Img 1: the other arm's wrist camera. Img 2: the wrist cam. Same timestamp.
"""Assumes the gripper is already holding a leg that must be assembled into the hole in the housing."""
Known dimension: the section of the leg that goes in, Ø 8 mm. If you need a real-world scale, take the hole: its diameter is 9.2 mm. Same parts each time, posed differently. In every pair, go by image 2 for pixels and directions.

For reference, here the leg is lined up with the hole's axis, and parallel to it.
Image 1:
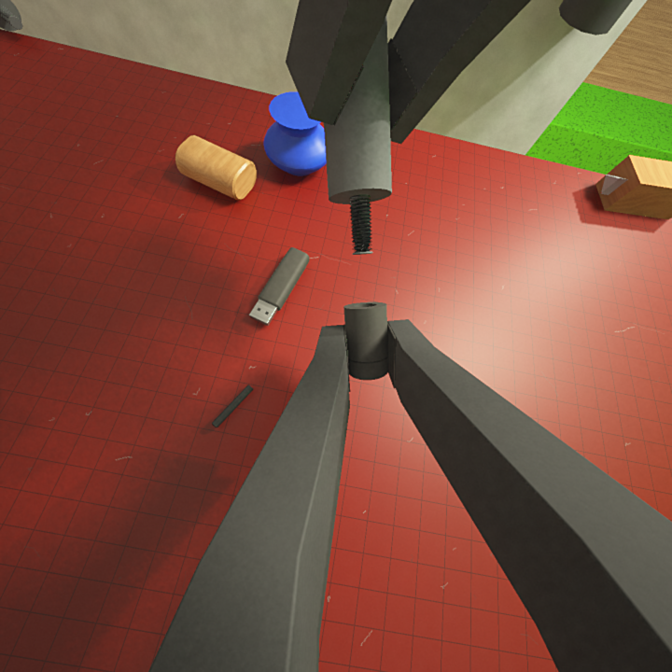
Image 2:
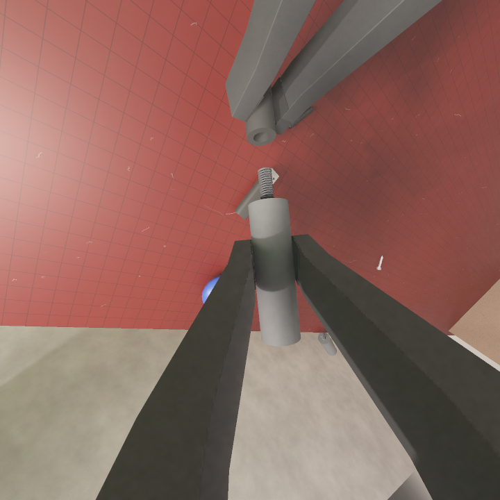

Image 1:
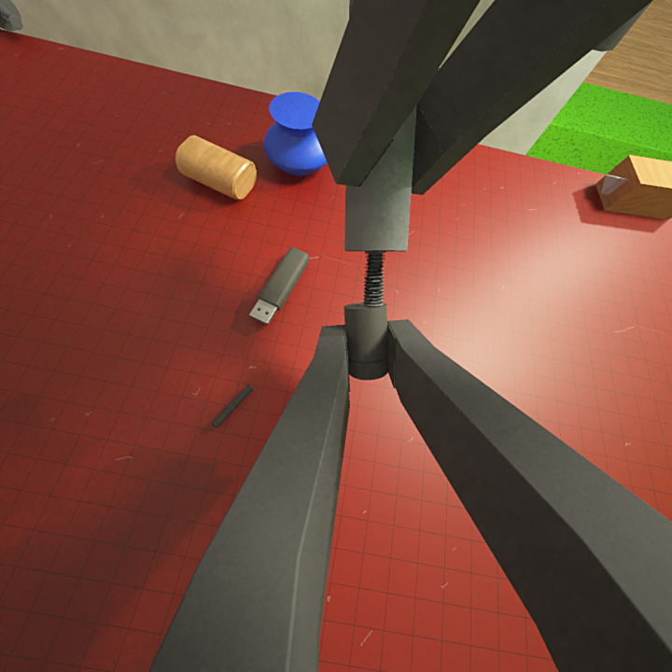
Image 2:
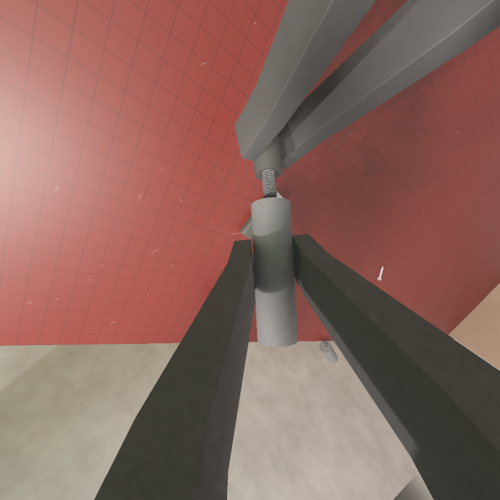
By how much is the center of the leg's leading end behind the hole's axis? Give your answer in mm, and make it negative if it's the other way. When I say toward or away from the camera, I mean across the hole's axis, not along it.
-4.3
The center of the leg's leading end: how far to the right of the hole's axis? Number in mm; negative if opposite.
0.2
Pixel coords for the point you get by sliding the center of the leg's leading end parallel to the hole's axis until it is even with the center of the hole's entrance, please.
(268, 171)
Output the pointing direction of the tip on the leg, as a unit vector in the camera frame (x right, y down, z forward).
[-0.04, -0.99, 0.12]

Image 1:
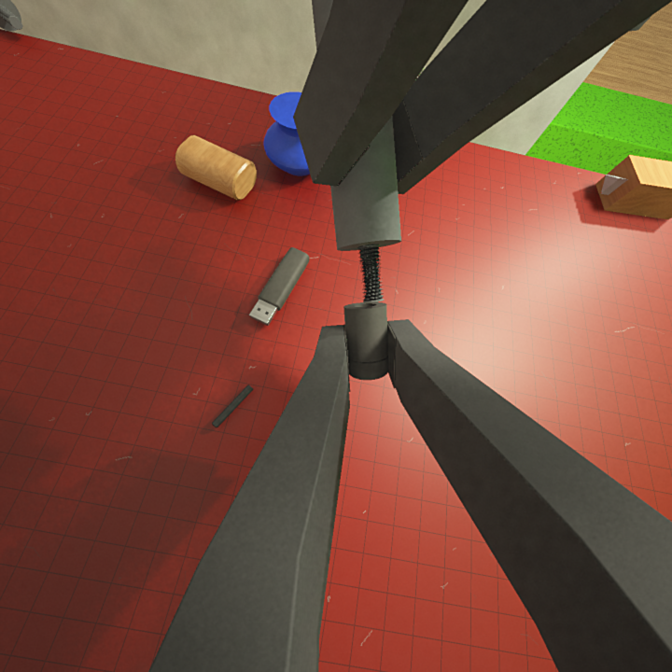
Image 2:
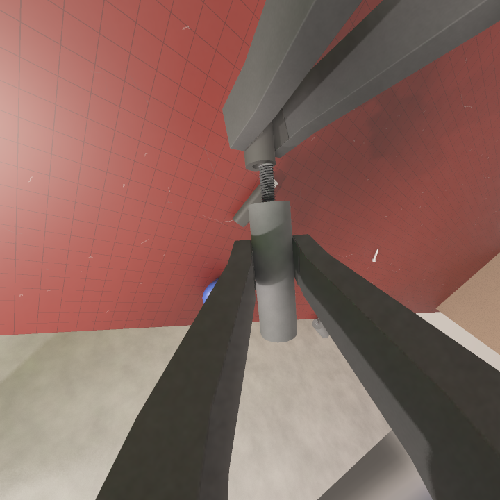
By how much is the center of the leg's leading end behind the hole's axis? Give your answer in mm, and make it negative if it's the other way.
-7.1
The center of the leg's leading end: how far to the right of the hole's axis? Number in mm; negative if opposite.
2.9
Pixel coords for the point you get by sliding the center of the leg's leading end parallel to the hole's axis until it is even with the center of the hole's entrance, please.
(265, 160)
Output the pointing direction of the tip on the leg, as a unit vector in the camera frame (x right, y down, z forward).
[-0.09, -0.99, -0.14]

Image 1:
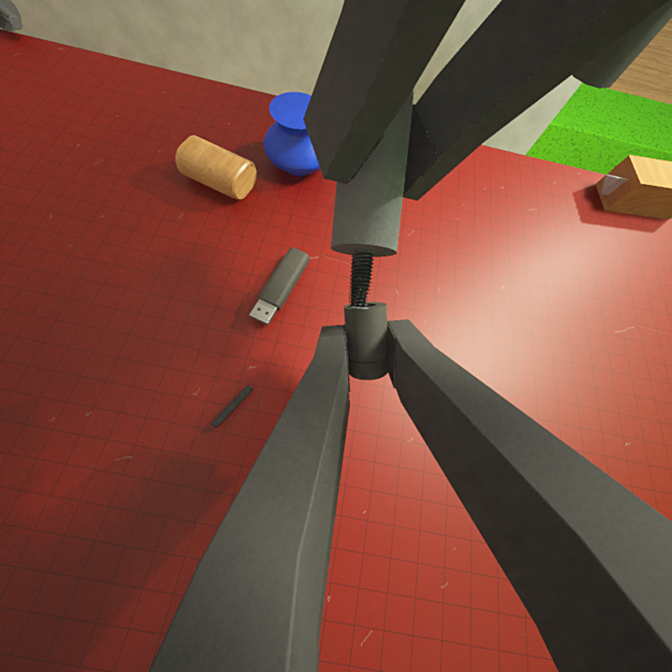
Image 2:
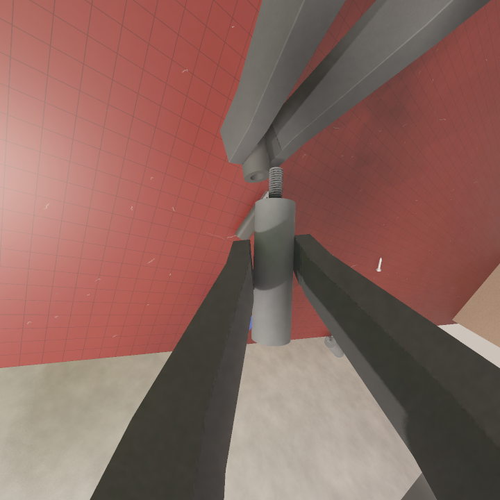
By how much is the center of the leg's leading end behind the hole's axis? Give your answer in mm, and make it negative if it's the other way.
-6.2
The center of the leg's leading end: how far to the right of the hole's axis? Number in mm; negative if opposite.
11.3
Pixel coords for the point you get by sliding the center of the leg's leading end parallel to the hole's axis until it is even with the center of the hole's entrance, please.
(275, 168)
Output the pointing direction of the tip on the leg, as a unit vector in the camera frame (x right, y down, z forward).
[0.04, -1.00, 0.05]

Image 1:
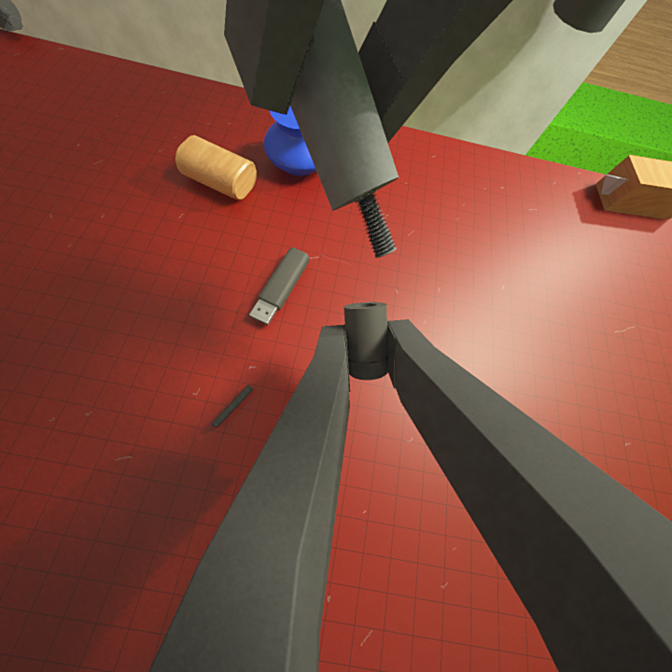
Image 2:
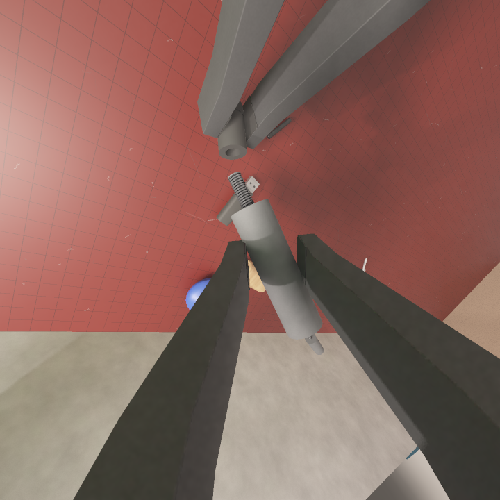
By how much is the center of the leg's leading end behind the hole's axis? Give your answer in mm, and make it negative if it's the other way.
-11.8
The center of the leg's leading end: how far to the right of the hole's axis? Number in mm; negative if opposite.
-0.6
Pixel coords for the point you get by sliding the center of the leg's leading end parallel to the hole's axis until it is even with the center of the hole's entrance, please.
(230, 141)
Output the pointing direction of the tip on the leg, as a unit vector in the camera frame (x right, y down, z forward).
[-0.42, -0.90, -0.07]
